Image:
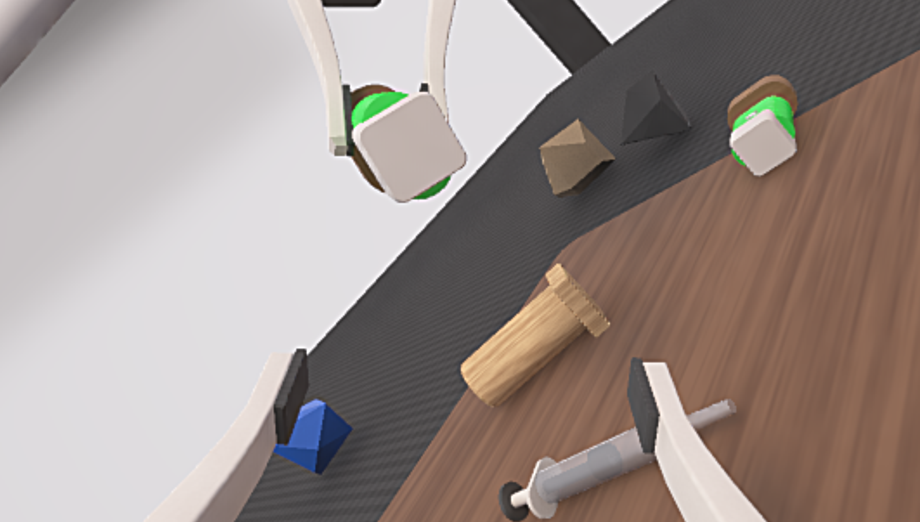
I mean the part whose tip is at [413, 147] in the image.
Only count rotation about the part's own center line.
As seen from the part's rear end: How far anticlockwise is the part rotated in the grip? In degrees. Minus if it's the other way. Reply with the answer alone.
-29
